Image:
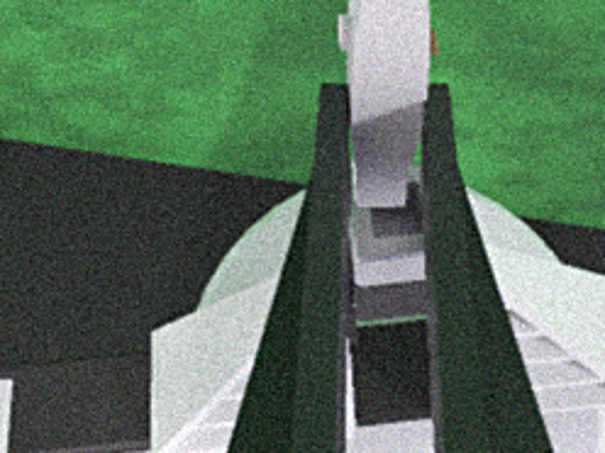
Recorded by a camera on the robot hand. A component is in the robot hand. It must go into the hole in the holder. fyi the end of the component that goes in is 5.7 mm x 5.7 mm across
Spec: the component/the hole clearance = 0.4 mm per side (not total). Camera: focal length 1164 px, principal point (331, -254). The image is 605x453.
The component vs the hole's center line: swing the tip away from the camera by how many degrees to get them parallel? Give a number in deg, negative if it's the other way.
13.4
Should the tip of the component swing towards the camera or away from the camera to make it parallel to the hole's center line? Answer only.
Away
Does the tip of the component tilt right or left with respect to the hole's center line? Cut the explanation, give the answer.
Left
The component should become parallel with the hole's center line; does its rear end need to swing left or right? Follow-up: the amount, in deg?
Left, 2.0 deg
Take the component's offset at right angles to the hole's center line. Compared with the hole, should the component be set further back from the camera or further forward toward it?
Further back
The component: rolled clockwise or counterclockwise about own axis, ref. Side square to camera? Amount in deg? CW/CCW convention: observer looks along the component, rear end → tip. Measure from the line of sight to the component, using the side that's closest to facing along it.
Counterclockwise, 7.7 deg
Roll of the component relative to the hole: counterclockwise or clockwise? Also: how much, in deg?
Clockwise, 2.8 deg
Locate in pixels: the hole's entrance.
(396, 209)
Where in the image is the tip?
(378, 186)
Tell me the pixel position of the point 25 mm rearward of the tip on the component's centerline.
(387, 39)
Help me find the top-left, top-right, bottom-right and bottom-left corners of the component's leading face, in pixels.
(352, 166), (400, 165), (404, 207), (355, 208)
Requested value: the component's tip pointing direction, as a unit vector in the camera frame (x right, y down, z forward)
[-0.02, 0.83, 0.56]
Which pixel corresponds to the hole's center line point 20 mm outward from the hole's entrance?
(398, 139)
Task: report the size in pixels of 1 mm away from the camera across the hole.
8.1
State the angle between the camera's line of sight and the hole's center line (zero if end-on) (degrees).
21.1 deg
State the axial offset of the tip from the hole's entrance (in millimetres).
8.4 mm
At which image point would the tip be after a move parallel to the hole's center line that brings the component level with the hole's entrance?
(378, 214)
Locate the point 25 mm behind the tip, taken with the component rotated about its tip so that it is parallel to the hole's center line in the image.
(378, 87)
